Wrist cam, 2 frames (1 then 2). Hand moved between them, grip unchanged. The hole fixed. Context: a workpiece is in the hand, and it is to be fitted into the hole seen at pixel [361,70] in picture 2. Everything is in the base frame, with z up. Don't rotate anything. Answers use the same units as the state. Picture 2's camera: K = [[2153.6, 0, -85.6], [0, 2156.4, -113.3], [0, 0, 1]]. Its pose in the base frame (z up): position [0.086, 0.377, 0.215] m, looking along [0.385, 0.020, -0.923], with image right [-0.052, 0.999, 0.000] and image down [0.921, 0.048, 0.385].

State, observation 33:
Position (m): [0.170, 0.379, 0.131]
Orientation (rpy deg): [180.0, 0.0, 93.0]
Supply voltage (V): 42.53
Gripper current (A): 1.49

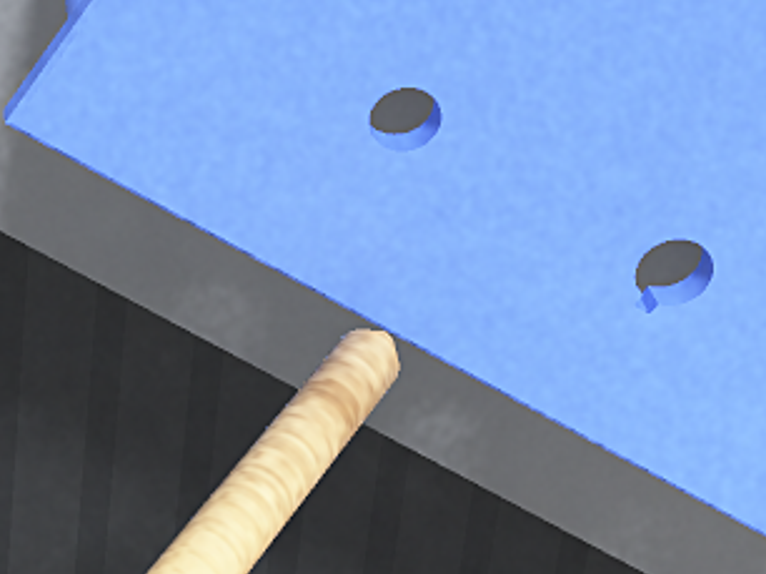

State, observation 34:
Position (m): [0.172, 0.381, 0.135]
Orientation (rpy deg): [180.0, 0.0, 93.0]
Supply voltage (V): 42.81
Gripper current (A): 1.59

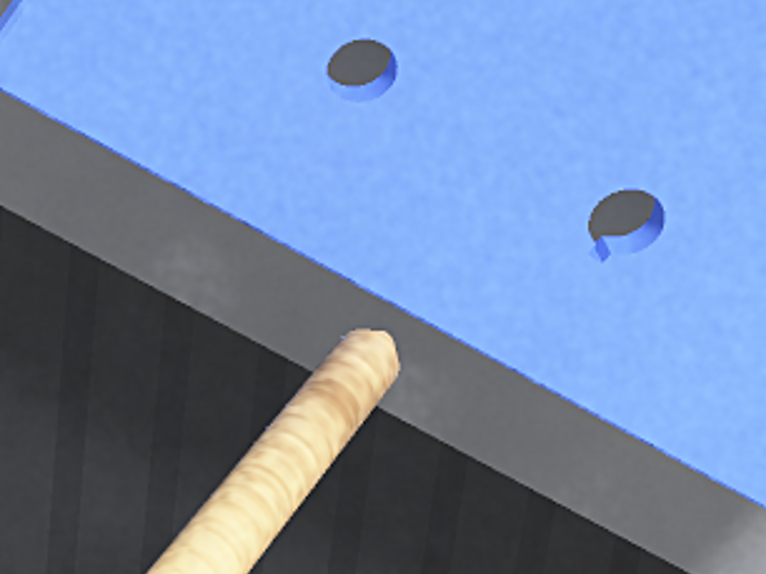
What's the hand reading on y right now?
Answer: 0.381

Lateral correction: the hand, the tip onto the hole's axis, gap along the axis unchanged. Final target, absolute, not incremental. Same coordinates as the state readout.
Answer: [0.154, 0.378, 0.135]

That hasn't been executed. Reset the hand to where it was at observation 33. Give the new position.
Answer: [0.170, 0.379, 0.131]

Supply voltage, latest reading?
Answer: 42.81 V

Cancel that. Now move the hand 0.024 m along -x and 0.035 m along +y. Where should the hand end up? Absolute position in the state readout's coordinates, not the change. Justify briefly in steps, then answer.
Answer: Now at [0.172, 0.381, 0.135]
Move by [-0.024, 0.035, 0.000]
x: 0.172 - 0.024 = 0.148
y: 0.381 + 0.035 = 0.416
z: 0.135 + 0.000 = 0.135
So: [0.148, 0.416, 0.135]
